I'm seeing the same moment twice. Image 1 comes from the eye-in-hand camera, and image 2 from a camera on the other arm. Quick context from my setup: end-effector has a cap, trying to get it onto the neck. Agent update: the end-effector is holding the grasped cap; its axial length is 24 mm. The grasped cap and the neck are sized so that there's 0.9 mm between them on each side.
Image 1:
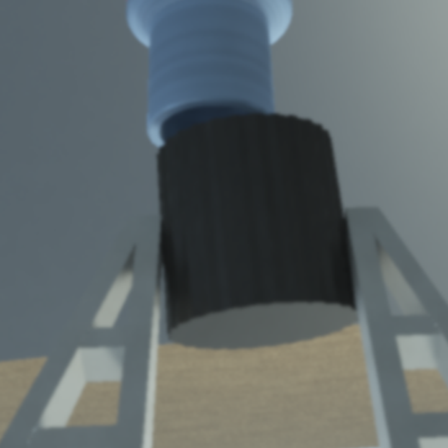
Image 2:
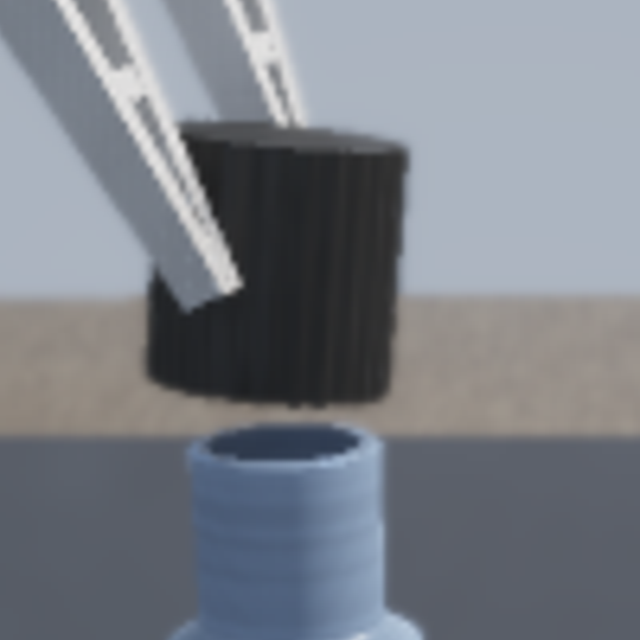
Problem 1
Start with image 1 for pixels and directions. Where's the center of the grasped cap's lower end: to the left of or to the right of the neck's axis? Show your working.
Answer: Leading end at [244, 150], neck at [211, 132]
Gap along the axis ≈ 4.7 mm
Pushed straight on, it lands at [243, 120]
Its miss has a component of 31.5 px right
Scale that way ≈ 7.15 px/mm
Offset = 31.5 / 7.15 = 4.4 mm
Final answer: right
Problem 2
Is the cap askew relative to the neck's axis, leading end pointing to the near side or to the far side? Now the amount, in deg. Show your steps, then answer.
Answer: If it were straight, the cap would be seen about 62° from end-on
It's seen about 68° from end-on
Its rear end leans 68 - 62 = 6° to the far side, so its leading end points to the near side
Final answer: 6° to the near side
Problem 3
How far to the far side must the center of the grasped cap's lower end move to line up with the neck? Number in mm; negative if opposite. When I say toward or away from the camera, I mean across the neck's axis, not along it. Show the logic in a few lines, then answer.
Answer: Image 1: leading end at [244, 150], neck at [211, 132]
Image 2: leading end at [267, 382], neck at [284, 442]
Let g be the gap along the axis, d the offset away from image 1's camera, and s the offset to the right in image 1
s ≈ 4.4 mm
In image 1 it looks 2.6 mm out along the axis: 0.87 g + 0.48 d - 0.01 s = 2.6
In image 2 it looks -1.4 mm across the axis (right is positive): 0.93 d + 0.36 s = -1.4
Solving: g = 4.8 mm, d = -3.2 mm
Final answer: +3.2
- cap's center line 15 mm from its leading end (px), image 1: [256, 259]
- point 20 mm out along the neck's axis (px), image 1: [214, 268]
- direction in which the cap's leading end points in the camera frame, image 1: [-0.10, -0.86, 0.50]
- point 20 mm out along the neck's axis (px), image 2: [275, 232]
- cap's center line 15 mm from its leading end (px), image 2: [278, 227]
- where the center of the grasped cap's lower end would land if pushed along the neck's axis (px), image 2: [270, 430]
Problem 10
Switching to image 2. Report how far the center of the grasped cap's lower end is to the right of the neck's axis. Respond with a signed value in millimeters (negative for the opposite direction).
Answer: -1.3
